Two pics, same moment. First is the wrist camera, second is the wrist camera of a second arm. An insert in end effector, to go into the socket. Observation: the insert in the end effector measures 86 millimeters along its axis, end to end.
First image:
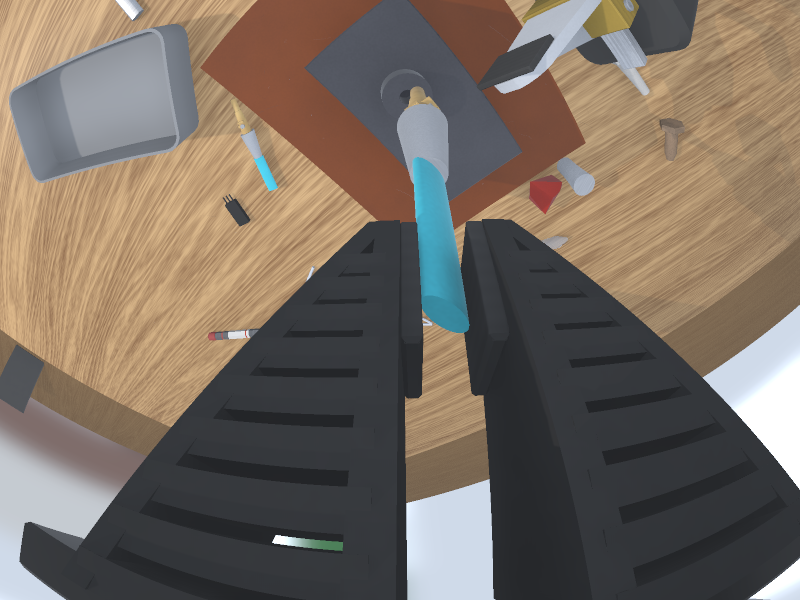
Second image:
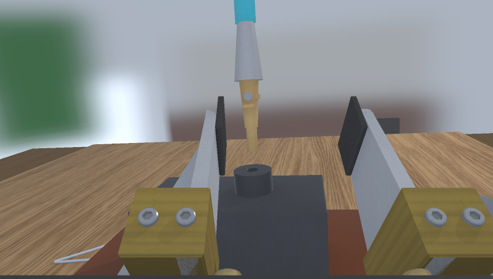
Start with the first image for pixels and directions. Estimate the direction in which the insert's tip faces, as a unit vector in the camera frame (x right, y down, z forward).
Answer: [0.00, -0.76, 0.65]

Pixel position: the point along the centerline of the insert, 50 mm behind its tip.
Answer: (428,165)

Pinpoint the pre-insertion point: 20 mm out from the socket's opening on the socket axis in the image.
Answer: (414,112)

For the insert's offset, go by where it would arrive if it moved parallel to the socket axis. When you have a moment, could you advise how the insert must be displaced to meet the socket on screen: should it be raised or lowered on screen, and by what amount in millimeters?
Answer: Lowered, 4 mm

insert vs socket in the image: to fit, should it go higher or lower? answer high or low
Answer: low

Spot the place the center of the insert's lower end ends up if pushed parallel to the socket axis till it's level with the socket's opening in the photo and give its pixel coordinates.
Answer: (413,87)

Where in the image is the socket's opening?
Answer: (407,97)

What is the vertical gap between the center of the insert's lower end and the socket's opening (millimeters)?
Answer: 9 mm

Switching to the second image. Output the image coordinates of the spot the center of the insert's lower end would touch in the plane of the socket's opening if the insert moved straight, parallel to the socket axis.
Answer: (254,172)

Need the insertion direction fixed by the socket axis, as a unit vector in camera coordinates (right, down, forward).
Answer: [0.08, 0.97, 0.22]

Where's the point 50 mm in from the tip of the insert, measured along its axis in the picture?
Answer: (246,31)

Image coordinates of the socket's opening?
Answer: (252,169)

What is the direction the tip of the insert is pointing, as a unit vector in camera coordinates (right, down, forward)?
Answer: [0.06, 0.99, 0.11]

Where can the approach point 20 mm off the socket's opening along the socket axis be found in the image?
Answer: (249,125)

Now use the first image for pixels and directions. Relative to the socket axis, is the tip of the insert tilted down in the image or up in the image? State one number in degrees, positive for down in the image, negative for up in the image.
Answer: -4

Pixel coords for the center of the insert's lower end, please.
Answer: (417,93)

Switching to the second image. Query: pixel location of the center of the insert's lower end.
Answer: (252,151)

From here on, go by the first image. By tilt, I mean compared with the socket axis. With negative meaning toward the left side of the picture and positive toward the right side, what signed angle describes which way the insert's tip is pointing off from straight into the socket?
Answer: +5°

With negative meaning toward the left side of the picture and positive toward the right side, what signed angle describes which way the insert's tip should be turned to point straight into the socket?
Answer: -5°

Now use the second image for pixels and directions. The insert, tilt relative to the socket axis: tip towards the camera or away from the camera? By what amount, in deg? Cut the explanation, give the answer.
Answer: towards, 6 degrees

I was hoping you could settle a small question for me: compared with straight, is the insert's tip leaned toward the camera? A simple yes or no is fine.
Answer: Yes
